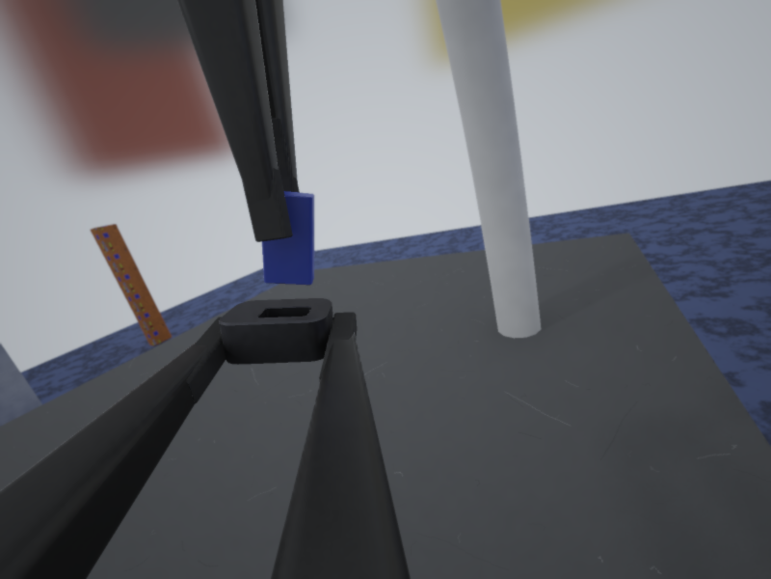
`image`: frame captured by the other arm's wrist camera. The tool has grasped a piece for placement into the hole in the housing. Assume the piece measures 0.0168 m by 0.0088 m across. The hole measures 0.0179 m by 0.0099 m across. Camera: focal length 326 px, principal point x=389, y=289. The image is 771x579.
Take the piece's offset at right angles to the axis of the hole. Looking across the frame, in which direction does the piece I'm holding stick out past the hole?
To the right.
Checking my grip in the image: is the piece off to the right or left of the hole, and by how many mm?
Right, 3.1 mm
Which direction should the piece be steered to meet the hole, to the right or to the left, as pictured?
It should be steered to the left.
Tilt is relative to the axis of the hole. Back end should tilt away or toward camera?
away
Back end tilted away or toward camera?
toward
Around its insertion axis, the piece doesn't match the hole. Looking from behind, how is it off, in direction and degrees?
Counter-clockwise by 4.1°
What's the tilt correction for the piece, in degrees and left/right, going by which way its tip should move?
4.7° right
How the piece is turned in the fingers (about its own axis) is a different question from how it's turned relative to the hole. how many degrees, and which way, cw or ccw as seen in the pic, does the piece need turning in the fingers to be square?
5.4° cw
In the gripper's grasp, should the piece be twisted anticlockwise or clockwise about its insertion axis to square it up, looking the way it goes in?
Clockwise
